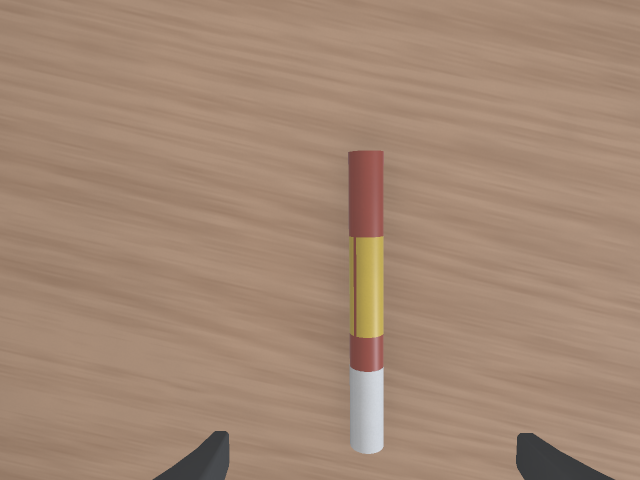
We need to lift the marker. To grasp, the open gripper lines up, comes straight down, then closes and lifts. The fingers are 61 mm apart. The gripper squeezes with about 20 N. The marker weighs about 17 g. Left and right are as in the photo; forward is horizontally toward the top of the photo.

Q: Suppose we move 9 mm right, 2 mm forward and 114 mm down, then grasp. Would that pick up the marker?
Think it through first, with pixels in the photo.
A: Open fingertips: (300, 302) and (429, 302)
Their height above the table: 6 mm
Way in: clear.
The fingers overlap it by 10 mm from their tips.
Width at the pads: 15 mm
Once gripped, the pads press on it head-on.
Weight: about 17 g
Center of mass: (366, 304), 0 mm horizontally from the middle of where it's gripped
The pads can hold that.
Answer: Yes.
